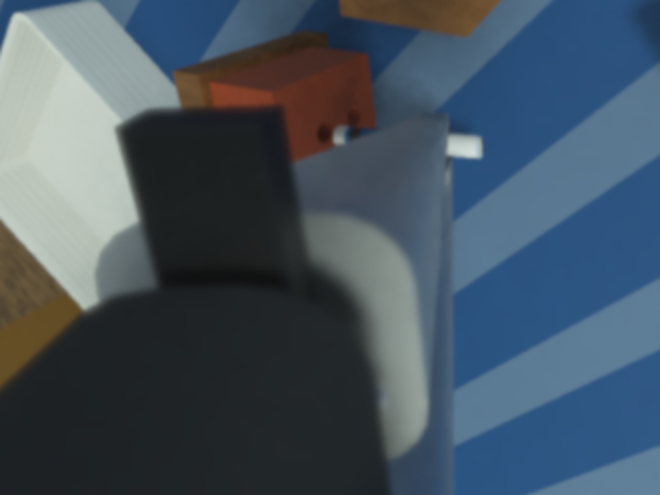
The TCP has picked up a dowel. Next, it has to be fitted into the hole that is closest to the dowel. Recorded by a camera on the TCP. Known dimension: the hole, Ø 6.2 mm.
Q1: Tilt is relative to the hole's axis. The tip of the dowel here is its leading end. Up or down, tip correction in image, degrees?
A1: Up 5°
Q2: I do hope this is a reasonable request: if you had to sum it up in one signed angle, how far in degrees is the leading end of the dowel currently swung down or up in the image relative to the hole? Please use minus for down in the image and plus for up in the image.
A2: -5°
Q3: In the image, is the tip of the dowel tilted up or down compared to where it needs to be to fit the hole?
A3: down
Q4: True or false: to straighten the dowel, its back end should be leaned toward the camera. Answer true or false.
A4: true
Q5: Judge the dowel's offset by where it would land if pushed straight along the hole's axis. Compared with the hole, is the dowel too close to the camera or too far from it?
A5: Too far
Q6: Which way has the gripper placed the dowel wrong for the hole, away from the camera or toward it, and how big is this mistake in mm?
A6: Away from the camera, 2.5 mm.
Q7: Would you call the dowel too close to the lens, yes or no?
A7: No
